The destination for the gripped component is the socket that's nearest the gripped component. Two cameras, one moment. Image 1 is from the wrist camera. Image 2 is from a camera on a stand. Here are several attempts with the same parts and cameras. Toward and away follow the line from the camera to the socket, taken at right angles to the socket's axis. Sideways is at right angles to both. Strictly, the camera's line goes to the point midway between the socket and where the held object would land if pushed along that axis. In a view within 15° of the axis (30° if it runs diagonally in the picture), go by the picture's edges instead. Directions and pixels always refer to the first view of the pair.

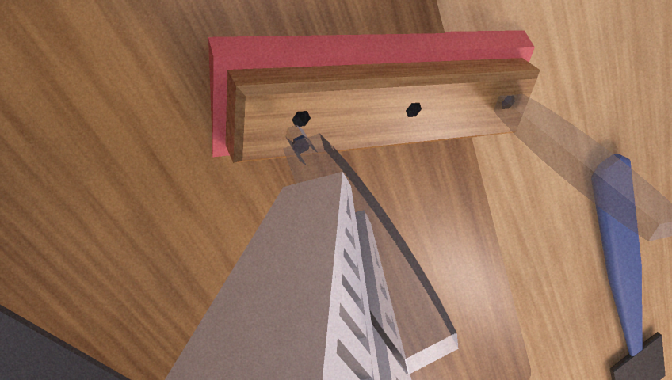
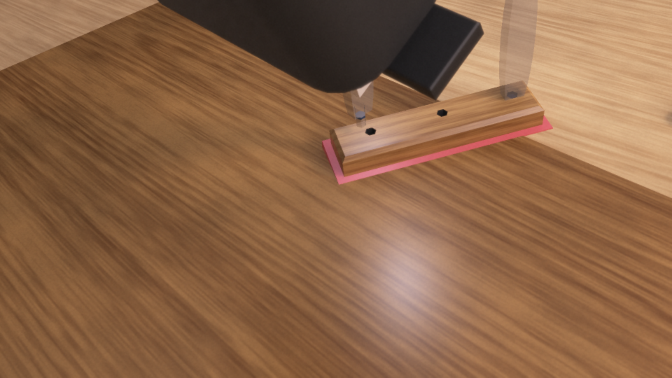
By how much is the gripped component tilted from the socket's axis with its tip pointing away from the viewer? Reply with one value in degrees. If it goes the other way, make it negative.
0

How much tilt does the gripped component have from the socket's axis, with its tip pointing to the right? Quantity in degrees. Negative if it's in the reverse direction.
0

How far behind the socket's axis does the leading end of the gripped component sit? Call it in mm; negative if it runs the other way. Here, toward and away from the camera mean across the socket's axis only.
-1.8
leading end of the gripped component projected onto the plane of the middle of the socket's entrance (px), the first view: [286, 120]
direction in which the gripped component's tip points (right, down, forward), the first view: [-0.38, -0.60, 0.70]

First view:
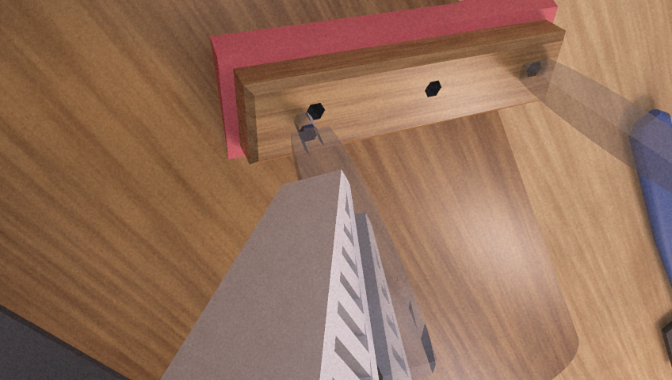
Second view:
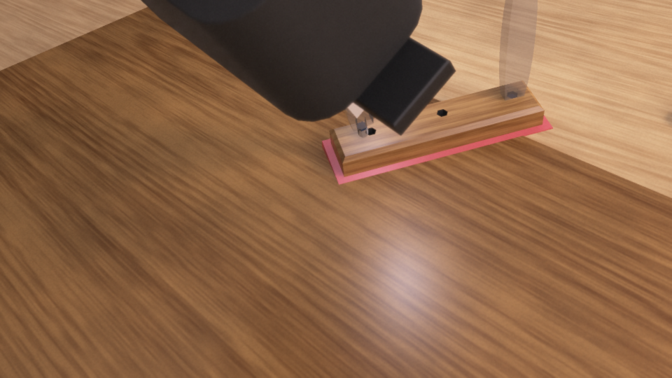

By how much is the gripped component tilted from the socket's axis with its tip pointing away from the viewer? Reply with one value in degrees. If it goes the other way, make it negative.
-3

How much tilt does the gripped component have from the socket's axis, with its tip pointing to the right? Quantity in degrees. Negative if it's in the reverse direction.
9
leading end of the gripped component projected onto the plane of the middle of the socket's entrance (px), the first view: [301, 117]
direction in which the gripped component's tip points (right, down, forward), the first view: [-0.30, -0.71, 0.64]

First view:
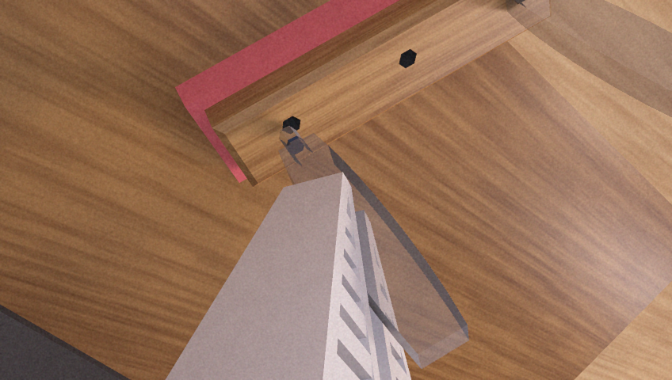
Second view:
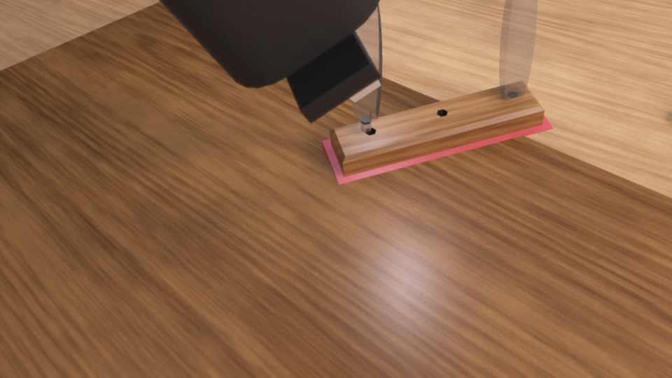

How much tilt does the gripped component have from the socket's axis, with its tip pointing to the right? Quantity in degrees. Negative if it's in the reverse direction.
-3

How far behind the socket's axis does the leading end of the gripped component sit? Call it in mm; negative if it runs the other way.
0.0
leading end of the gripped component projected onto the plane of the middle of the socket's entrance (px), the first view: [284, 129]
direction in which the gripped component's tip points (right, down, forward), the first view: [-0.44, -0.58, 0.69]

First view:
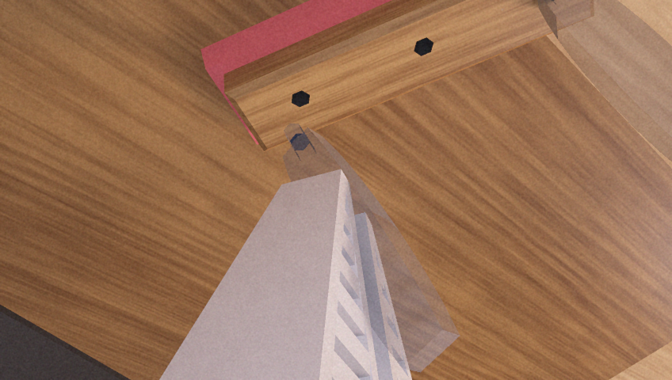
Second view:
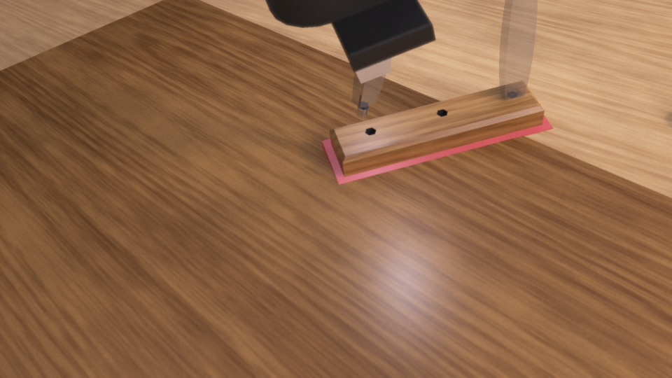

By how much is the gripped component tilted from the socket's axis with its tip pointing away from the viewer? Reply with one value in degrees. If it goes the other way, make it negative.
3

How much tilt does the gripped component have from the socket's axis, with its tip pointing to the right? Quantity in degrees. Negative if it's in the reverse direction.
-14

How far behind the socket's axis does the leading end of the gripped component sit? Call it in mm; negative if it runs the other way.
0.8
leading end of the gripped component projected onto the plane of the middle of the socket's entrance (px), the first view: [288, 104]
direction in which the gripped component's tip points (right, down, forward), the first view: [-0.38, -0.60, 0.70]

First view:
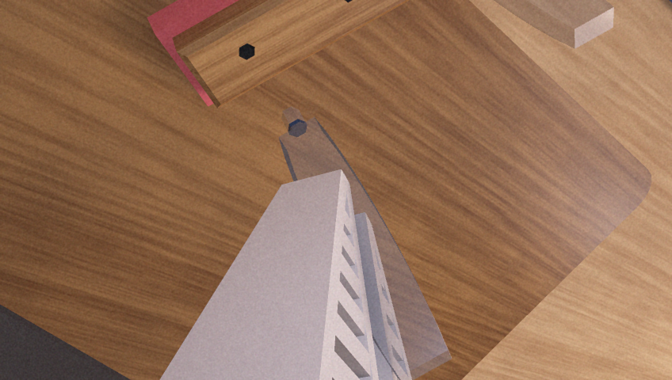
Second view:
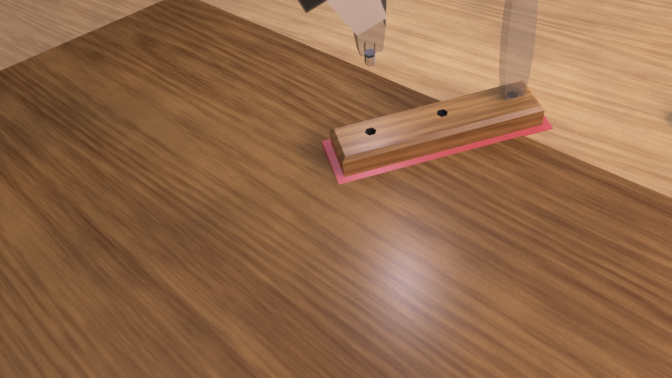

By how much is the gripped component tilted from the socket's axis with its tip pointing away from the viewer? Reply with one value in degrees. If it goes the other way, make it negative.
-6

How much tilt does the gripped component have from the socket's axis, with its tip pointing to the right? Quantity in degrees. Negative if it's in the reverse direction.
0

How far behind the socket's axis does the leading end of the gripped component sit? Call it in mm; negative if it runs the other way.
-1.4
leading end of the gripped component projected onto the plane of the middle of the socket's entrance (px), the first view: [252, 43]
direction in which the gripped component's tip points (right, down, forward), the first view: [-0.38, -0.71, 0.59]

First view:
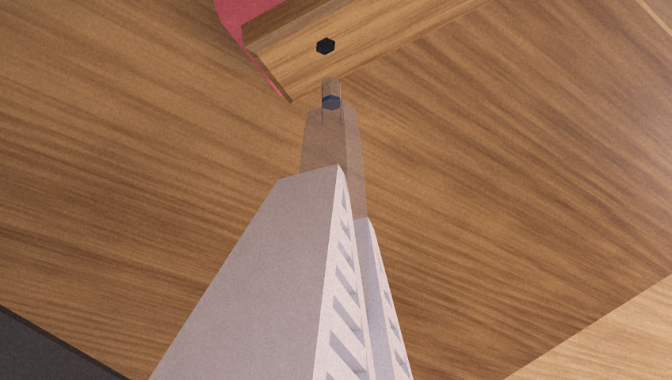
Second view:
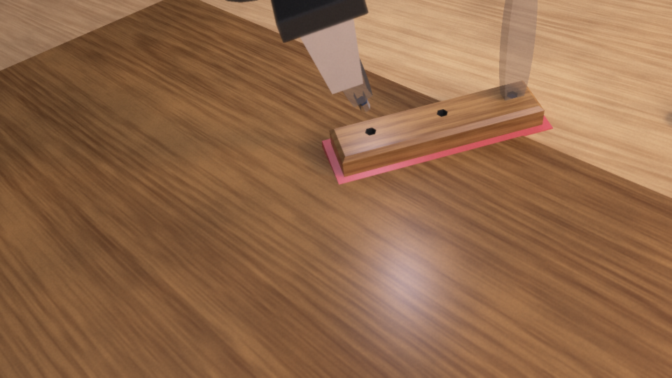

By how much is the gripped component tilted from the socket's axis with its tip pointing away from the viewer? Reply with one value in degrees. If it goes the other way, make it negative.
-10

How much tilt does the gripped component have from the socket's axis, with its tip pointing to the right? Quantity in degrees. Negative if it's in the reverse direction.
14

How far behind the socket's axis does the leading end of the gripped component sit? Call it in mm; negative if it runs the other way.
-0.6
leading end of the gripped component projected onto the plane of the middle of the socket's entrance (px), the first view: [319, 45]
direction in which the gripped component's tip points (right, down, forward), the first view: [-0.01, -0.91, 0.42]
